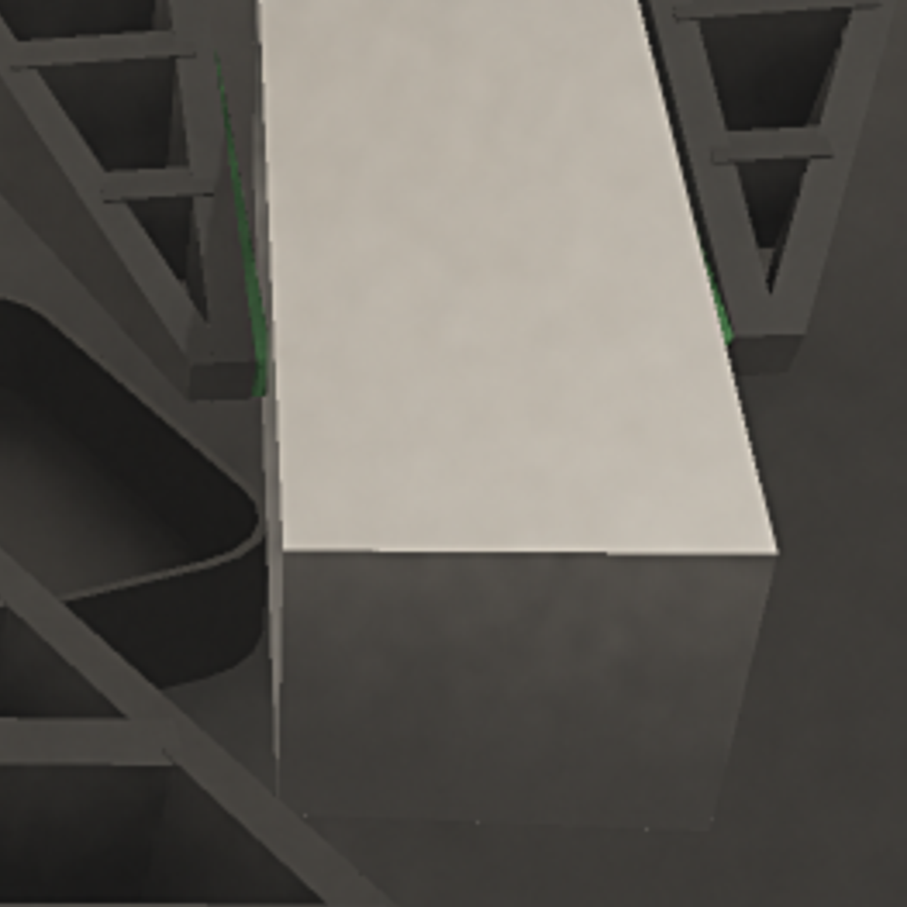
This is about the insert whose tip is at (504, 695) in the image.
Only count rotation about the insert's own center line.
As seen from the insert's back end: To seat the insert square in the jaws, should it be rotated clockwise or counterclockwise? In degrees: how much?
3.5 degrees counterclockwise

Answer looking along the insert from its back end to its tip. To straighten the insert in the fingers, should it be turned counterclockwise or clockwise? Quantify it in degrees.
3.5 degrees counterclockwise
